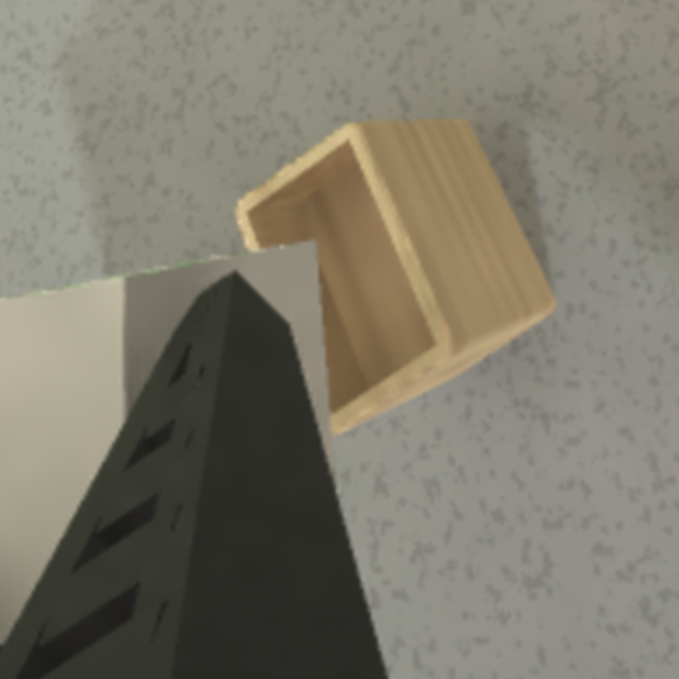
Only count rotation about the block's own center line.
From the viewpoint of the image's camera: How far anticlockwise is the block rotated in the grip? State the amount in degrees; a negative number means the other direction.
-21
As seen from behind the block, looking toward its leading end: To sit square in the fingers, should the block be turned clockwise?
No
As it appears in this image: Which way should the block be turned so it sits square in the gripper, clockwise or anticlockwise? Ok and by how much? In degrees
Anticlockwise, 21 degrees
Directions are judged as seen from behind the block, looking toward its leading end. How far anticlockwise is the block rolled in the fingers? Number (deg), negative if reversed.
-21
